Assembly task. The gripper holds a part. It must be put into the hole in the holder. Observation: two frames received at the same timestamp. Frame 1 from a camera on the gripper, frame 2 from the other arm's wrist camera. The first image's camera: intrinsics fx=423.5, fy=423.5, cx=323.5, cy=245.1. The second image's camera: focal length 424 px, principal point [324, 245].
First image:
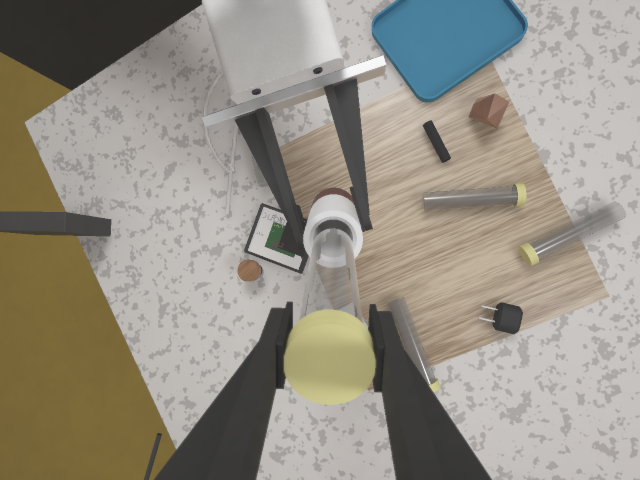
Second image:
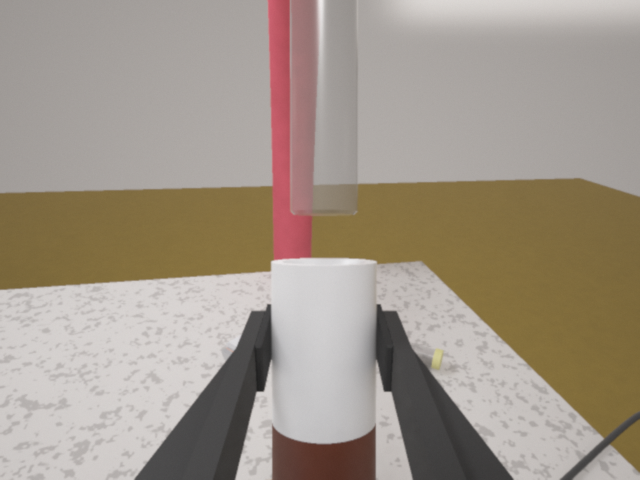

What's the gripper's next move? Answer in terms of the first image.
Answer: It's lined up and straight, so slide it straight in.
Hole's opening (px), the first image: [333, 239]
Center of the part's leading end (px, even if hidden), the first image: [332, 247]
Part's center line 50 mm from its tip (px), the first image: [331, 287]
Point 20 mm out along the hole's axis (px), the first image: [332, 251]
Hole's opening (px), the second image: [324, 261]
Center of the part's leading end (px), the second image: [324, 214]
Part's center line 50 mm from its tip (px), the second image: [324, 41]
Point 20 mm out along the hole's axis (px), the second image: [324, 193]
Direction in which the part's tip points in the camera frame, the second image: [0.00, 1.00, 0.03]
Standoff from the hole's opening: 13.7 mm
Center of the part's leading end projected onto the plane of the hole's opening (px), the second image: [324, 261]
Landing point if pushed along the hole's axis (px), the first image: [333, 239]

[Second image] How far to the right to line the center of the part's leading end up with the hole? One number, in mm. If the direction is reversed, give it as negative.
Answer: 0.0

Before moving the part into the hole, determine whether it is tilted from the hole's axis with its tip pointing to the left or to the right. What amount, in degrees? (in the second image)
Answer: 0 deg
